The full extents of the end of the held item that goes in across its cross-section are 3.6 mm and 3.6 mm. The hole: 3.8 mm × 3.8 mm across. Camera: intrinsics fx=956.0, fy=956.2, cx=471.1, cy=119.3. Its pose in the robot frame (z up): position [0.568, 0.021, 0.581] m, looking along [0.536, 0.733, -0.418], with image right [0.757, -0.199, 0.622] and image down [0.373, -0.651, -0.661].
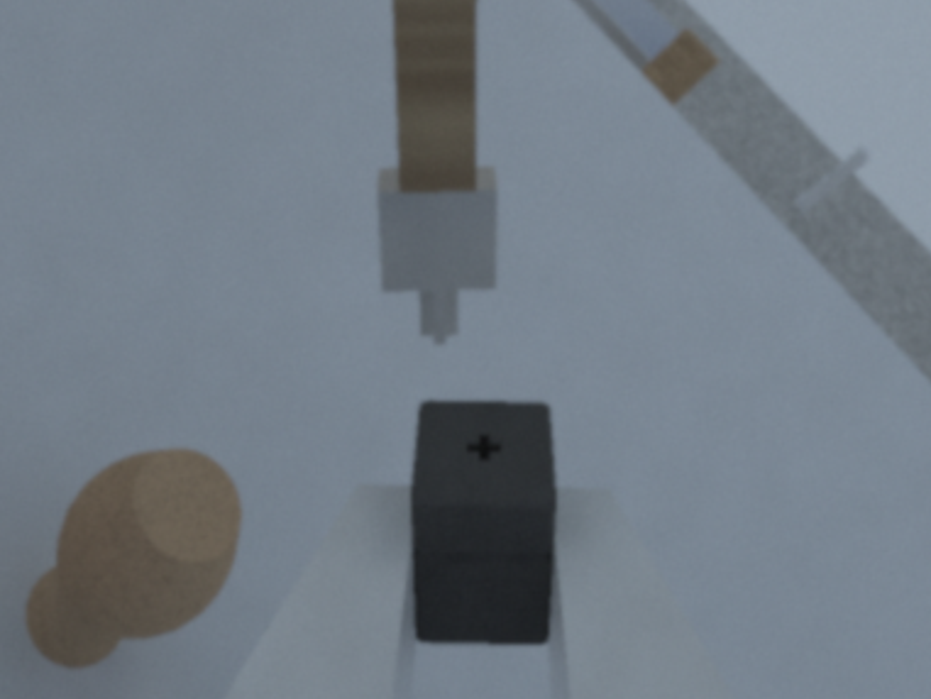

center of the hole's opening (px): (484, 447)
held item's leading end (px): (439, 332)
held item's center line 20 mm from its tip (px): (436, 144)
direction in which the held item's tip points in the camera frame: [0.00, 0.90, 0.44]
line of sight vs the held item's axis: 51°
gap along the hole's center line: 22 mm
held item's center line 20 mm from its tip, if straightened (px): (436, 144)
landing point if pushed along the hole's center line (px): (442, 498)
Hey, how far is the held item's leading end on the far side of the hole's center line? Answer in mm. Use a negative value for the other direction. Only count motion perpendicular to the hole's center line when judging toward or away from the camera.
-7
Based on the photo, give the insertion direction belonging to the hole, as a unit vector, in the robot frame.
[0.57, -0.26, -0.78]
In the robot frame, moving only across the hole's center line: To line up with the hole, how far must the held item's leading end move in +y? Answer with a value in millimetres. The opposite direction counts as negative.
6
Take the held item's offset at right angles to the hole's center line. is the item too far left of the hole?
yes
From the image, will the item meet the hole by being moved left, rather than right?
No
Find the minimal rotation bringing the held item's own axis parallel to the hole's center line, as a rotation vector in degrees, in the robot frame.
[0, 0, 0]
